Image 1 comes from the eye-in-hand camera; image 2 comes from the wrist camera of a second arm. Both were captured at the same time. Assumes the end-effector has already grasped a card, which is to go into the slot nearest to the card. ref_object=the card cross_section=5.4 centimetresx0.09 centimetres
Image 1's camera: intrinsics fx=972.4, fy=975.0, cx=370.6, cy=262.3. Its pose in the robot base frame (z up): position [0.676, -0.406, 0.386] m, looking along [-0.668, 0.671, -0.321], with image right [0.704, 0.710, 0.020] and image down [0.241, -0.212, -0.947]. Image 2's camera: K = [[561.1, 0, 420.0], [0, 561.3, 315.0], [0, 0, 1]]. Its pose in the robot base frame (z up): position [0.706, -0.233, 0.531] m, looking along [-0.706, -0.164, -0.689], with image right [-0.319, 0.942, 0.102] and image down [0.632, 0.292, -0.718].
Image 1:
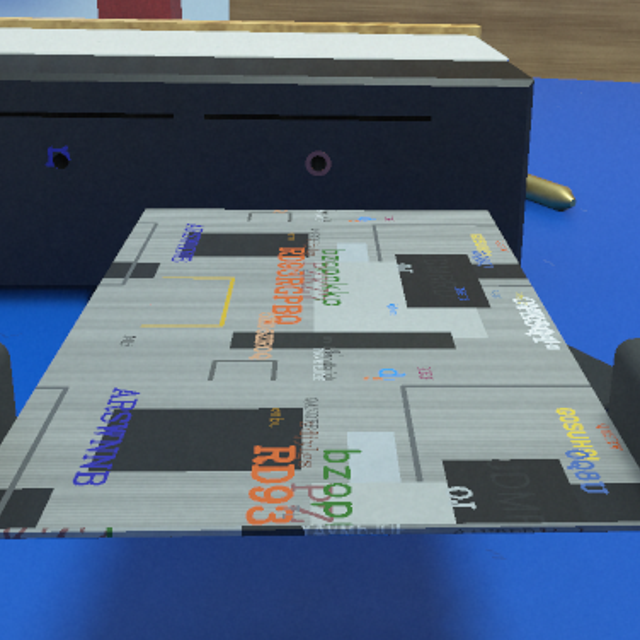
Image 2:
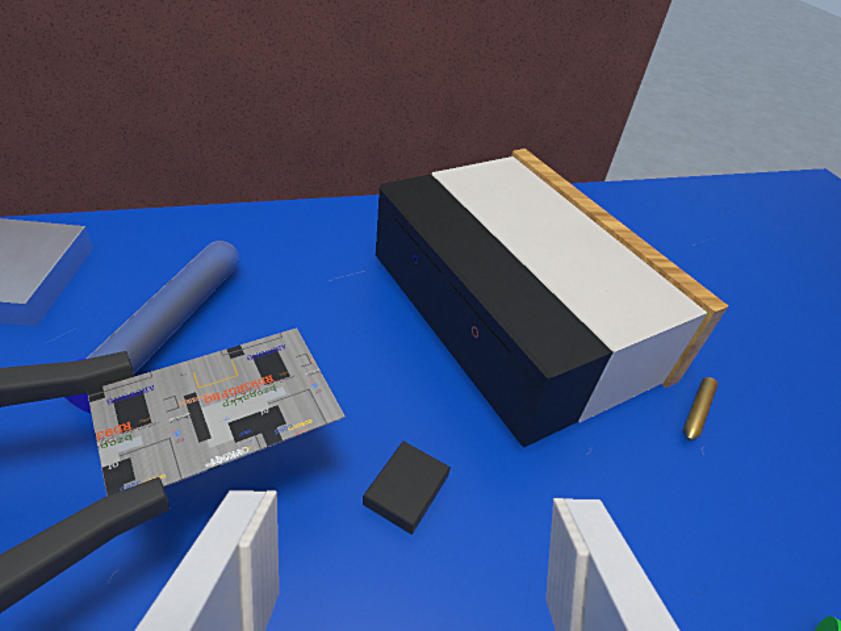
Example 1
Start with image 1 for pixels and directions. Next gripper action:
It's lined up and straight, so guide it straight in.
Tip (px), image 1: [318, 212]
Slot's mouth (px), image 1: [318, 117]
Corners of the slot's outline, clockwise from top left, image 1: [208, 113], [427, 116], [426, 121], [208, 119]
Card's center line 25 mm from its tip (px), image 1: [318, 264]
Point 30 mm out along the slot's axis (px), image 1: [318, 143]
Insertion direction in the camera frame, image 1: [-0.05, -0.32, 0.95]
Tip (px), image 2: [319, 369]
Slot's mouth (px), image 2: [478, 316]
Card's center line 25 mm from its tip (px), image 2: [262, 389]
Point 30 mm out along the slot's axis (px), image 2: [426, 333]
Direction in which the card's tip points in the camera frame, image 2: [0.87, -0.28, 0.41]
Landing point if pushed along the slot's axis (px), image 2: [478, 316]
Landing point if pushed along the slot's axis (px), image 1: [318, 117]
